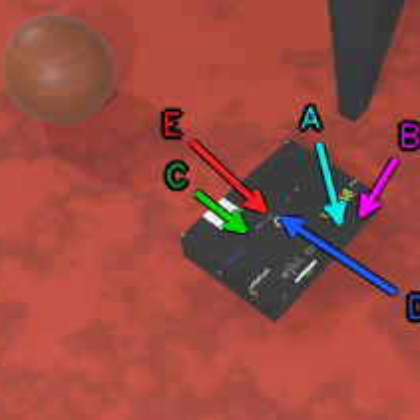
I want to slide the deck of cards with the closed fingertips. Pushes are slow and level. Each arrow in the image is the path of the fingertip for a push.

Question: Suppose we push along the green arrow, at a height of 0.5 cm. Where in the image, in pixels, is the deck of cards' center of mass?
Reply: (282, 224)

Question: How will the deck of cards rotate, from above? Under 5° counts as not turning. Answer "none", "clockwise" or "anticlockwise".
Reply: anticlockwise
